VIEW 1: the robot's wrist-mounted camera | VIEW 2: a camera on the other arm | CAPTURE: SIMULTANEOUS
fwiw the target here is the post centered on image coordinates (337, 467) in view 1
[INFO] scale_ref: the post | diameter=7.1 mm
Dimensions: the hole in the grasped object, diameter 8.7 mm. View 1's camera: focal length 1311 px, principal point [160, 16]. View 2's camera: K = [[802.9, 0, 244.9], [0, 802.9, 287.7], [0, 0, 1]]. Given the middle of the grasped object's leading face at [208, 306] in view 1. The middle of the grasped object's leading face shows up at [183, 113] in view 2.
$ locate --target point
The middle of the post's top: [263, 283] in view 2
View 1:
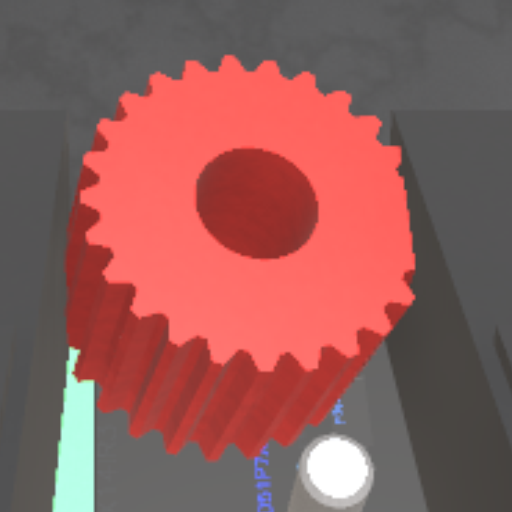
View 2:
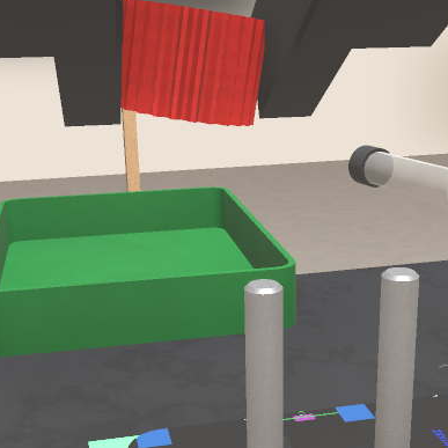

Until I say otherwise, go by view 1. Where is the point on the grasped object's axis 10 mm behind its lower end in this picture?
[235, 247]

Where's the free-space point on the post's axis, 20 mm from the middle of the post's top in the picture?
[363, 388]

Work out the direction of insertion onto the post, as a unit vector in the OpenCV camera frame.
[0.00, 0.61, 0.80]

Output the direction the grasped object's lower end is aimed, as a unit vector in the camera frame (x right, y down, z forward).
[-0.17, 0.60, 0.78]

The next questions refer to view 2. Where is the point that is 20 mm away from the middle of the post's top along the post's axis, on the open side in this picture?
[262, 175]

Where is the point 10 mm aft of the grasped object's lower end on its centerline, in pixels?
[190, 52]

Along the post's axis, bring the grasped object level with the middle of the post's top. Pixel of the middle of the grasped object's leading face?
[190, 285]

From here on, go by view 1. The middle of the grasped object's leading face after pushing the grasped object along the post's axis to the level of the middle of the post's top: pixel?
[199, 442]

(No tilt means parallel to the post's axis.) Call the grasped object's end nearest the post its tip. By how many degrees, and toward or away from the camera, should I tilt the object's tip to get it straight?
2 degrees, away from the camera.

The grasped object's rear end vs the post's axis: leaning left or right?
right

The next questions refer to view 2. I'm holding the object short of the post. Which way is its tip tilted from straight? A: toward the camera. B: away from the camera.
A

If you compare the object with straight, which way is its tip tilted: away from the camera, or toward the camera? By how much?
Toward the camera, 2 degrees
